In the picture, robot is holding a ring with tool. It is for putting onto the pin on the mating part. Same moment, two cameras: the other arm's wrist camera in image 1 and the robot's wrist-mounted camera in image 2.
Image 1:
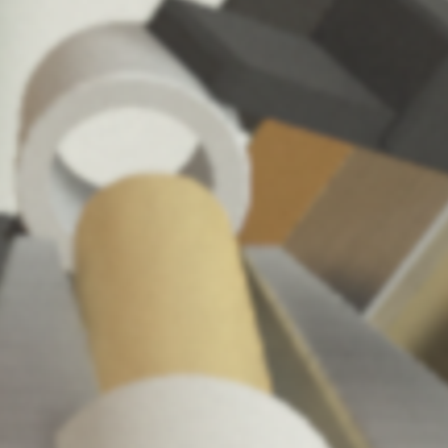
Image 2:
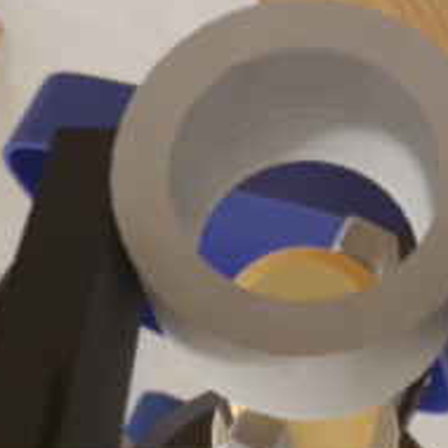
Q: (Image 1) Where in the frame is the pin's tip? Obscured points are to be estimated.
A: (151, 236)

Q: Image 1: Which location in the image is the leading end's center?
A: (130, 185)

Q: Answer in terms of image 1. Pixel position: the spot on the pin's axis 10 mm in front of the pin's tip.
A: (146, 195)

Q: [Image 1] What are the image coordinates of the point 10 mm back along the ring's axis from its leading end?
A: (127, 148)

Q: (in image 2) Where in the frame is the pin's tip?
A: (305, 325)

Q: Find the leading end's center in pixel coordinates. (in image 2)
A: (307, 264)

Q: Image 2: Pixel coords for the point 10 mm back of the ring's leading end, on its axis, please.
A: (306, 216)

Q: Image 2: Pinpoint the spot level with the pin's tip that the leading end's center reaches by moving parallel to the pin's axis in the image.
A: (307, 306)

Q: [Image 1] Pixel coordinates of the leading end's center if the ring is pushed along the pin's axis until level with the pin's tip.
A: (135, 229)

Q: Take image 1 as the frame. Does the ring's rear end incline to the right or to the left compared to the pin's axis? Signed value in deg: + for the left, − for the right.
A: -0.4

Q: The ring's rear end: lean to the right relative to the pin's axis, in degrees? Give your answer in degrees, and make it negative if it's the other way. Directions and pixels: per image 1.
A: 0.4

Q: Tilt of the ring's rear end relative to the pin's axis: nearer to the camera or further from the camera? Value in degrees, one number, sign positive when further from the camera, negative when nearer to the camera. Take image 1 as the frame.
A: -0.5

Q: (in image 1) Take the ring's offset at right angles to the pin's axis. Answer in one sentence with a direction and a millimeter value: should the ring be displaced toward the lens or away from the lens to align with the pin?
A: It should be displaced 0.9 mm away from the lens.

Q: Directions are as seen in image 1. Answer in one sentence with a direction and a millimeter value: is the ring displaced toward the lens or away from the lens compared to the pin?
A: It is displaced 0.9 mm toward the lens.
